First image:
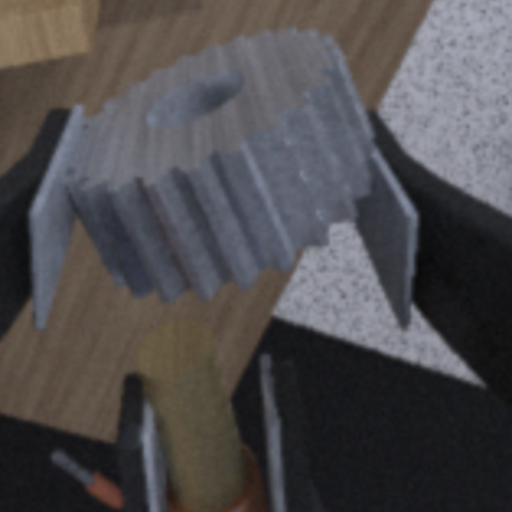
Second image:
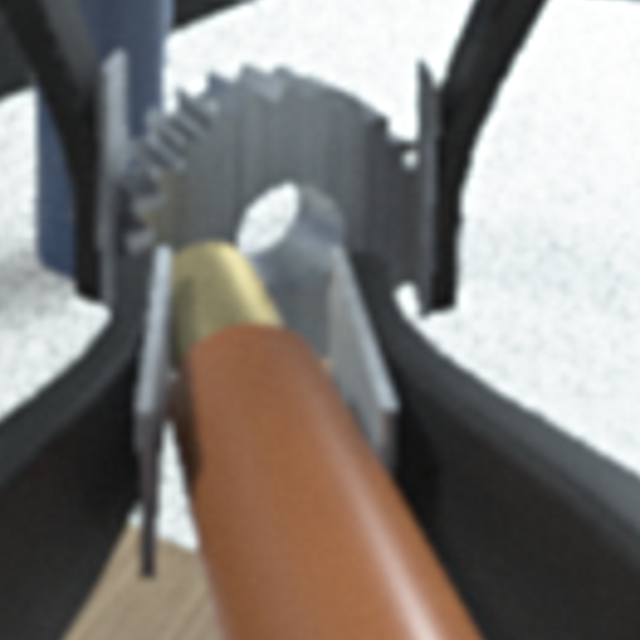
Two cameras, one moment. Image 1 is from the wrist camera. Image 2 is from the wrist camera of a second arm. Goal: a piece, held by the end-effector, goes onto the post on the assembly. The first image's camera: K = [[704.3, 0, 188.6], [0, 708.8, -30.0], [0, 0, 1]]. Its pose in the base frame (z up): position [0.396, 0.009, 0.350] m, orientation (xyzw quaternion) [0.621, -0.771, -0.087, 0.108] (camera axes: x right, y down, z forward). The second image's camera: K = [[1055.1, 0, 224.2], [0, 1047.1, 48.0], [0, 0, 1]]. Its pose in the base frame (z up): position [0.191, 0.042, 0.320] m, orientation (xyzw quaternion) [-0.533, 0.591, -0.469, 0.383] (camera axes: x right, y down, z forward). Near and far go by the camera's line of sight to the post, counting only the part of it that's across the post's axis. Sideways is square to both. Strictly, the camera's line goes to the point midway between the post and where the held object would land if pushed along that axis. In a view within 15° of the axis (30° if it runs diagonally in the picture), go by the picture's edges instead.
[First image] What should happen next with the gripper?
Tilt the piece's tail end 9 degrees right, pivoting on its leading end. Move the piece 16.5 mm left. Then push it straight on.

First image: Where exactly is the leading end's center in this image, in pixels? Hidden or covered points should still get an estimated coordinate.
(238, 194)

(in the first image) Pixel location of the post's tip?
(173, 347)

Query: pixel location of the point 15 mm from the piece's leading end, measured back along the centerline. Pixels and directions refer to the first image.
(201, 113)

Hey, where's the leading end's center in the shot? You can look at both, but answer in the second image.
(292, 240)

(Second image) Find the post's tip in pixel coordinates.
(206, 293)

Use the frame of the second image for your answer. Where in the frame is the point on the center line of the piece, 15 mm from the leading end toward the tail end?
(255, 208)

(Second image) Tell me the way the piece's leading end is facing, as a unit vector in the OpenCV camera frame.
[0.33, 0.17, -0.93]

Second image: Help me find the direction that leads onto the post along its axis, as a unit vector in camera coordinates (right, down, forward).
[0.17, 0.18, -0.97]

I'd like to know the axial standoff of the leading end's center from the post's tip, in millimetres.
22.4 mm

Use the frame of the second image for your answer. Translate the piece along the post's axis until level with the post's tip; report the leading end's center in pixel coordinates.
(333, 302)

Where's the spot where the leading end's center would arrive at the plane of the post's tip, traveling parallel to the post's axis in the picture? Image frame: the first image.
(269, 315)

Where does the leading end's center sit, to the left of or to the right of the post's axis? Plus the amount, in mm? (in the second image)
right, 13.5 mm

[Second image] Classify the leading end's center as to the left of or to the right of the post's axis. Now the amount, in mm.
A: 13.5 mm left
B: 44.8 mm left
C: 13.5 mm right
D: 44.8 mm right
C
